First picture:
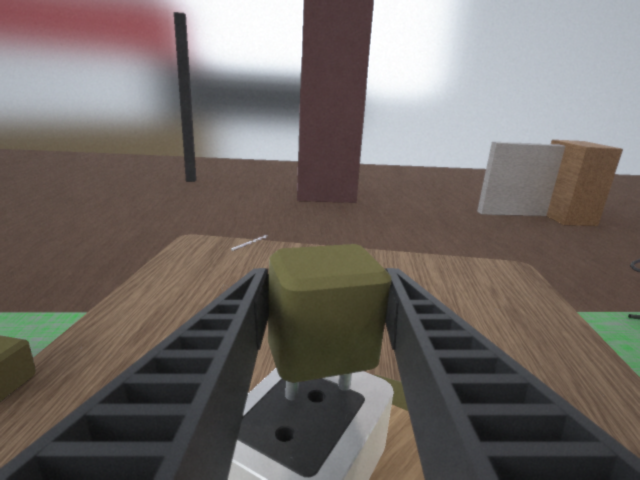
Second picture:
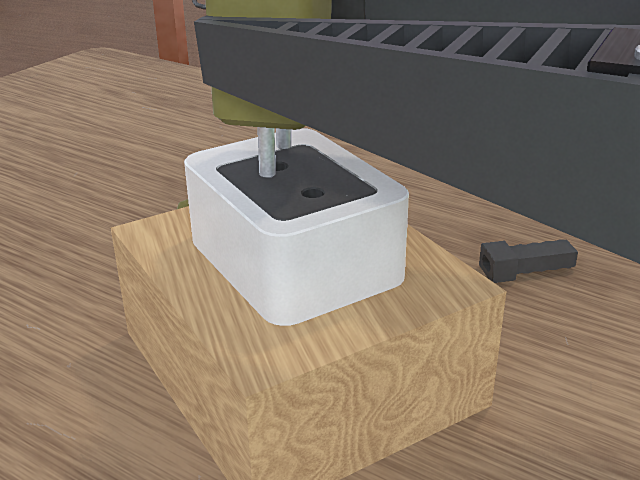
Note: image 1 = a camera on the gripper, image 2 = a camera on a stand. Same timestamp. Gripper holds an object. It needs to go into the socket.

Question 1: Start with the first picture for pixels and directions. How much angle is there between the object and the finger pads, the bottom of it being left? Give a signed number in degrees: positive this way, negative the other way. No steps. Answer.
4
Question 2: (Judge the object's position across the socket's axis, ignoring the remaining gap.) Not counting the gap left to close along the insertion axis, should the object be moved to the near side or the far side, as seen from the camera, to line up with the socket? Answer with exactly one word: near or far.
near
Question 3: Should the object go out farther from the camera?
No
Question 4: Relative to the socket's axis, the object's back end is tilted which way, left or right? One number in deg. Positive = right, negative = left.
1
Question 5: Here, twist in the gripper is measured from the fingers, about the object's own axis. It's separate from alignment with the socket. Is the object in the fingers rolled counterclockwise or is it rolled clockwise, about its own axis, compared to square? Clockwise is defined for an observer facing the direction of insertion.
Counterclockwise
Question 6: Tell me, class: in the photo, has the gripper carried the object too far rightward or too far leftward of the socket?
It has carried it too far rightward.
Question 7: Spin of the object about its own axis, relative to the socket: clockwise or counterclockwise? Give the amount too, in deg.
Clockwise, 43°
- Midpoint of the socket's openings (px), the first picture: (301, 413)
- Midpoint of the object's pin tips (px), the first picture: (318, 391)
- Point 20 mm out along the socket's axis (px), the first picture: (303, 363)
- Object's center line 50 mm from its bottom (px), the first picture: (329, 260)
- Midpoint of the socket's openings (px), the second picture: (294, 178)
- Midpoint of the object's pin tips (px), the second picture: (276, 160)
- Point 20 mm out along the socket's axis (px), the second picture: (292, 107)
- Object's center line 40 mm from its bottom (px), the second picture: (272, 14)
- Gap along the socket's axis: 1.2 mm
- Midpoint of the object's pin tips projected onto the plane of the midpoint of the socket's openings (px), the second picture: (276, 164)
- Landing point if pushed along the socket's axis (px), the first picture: (318, 394)
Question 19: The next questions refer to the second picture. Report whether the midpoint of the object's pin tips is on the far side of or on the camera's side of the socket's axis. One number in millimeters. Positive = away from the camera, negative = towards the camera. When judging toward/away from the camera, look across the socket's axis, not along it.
9.3
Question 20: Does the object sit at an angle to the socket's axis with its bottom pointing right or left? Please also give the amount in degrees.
Left, 1°
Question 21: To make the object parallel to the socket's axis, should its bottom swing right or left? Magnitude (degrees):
Right, 1°
